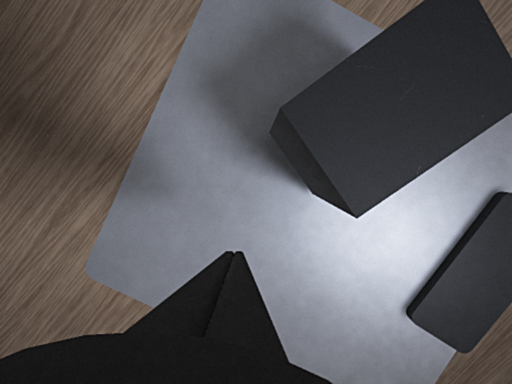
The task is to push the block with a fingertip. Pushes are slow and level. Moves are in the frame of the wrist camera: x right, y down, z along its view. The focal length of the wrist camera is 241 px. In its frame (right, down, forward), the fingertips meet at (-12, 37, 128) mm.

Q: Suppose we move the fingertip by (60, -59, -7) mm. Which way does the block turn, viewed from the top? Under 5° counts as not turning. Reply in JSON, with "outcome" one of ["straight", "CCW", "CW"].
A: {"outcome": "straight"}
